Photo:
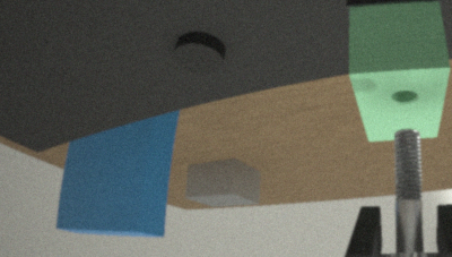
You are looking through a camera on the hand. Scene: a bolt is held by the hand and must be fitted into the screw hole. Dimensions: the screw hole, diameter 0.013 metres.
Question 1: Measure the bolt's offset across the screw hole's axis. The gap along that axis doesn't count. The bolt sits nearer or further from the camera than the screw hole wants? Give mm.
Nearer, 10 mm.
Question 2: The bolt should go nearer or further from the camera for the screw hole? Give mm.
Further, 10 mm.
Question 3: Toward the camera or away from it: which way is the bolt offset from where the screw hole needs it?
Toward
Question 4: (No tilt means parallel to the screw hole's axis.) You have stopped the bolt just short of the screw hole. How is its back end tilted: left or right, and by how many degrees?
Left, 3°
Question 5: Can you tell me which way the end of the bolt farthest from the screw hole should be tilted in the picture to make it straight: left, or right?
Right
